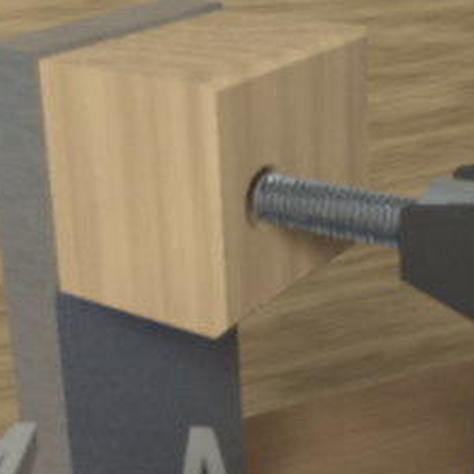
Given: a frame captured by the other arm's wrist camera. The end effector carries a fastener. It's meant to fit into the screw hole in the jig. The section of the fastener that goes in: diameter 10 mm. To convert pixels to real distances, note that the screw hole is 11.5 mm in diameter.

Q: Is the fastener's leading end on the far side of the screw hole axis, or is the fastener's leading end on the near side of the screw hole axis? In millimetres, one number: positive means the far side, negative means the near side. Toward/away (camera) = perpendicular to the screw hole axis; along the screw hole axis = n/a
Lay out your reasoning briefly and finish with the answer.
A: Tip at (265, 196), screw hole at (265, 198)
Gap along the axis ≈ 0.3 mm
Pushed straight in, it lands at (264, 196)
Its miss has a component of 1.1 px to the near side
Scale that way ≈ 2.8 px/mm
Offset = 1.1 / 2.8 = 0.4 mm
Answer: -0.4
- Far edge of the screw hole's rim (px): (280, 201)
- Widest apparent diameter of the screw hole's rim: 58 px
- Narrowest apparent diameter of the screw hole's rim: 32 px
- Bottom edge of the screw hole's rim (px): (259, 227)
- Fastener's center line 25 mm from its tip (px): (378, 218)
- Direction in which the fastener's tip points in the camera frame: [-0.86, -0.12, 0.50]
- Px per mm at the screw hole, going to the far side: 2.8
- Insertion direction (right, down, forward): [-0.84, -0.13, 0.53]
